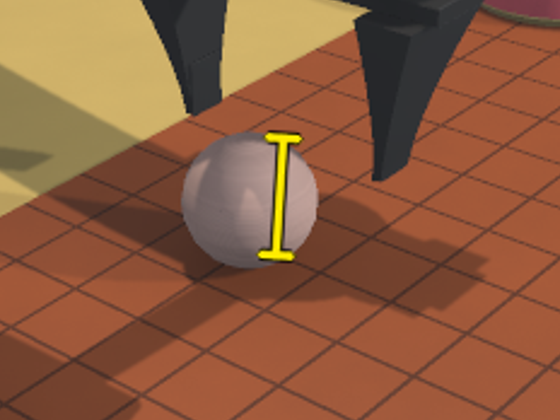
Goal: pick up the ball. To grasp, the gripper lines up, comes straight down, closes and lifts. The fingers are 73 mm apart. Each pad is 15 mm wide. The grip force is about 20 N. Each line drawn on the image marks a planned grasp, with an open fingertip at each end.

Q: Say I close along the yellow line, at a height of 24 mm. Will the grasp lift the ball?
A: Yes
